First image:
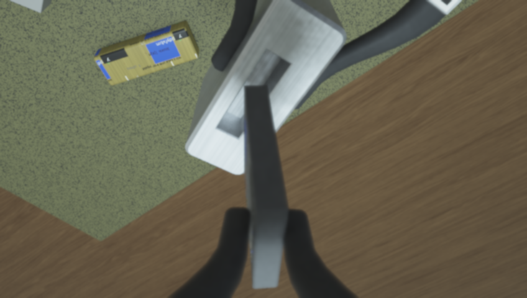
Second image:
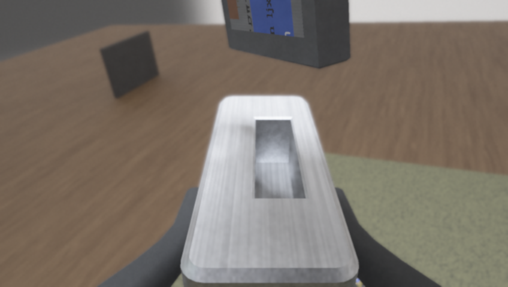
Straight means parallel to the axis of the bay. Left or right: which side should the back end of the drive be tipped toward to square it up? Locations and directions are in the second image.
Right
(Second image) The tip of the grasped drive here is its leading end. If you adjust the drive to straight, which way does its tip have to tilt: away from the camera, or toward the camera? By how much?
Away from the camera, 3 degrees
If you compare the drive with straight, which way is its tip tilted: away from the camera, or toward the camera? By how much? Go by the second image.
Toward the camera, 3 degrees
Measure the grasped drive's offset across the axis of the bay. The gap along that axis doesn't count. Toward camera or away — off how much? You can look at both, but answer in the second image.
3 mm toward the camera.
